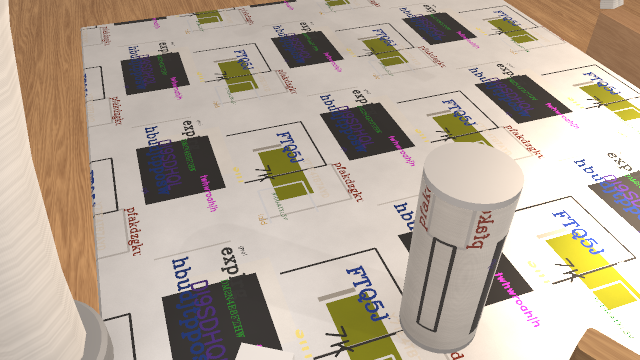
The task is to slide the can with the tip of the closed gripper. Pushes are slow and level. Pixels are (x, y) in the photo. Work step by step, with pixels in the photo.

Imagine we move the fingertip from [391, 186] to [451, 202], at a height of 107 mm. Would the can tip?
Center of mass: [453, 254]
The push is 107 mm up, and the edge of the base is 26 mm past the center of mass.
Tipping takes table friction over about 0.2, and most tables have more.
Answer: Yes.
